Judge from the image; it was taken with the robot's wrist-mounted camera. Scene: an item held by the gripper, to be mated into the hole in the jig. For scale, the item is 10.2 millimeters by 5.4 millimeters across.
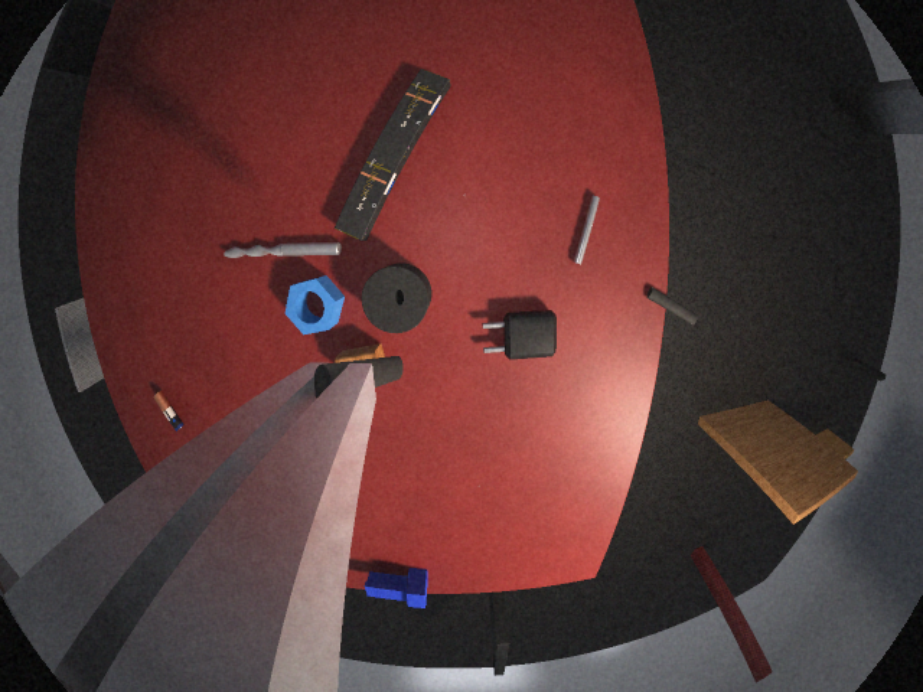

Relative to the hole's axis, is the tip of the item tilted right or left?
Right
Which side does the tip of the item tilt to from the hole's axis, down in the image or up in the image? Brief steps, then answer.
Tip at x=397, y=367
50 mm back along its center line: x=340, y=380
If it were straight, that would be at x=366, y=435
The difference has a component of 49.4 px up in the image
At about 3.12 px/mm, that's 49.4 / 3.12 = 15.8 mm
Its rear end leans asin(15.8 / 50) = 18° that way, so its tip points down in the image
Final answer: Down
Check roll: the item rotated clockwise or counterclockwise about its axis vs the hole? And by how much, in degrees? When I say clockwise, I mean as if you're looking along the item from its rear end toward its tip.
Clockwise, 1°
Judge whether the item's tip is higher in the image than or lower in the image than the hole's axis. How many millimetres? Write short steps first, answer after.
Tip at x=397, y=367, hole at x=399, y=297
Gap along the axis ≈ 84.6 mm
Pushed straight in, it lands at x=420, y=318
Its miss has a component of 21.1 px down in the image
Scale that way ≈ 1.47 px/mm
Offset = 21.1 / 1.47 = 14.4 mm
Final answer: Lower, 14.4 mm
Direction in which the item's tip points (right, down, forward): [0.13, -0.01, 0.99]
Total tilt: 20°
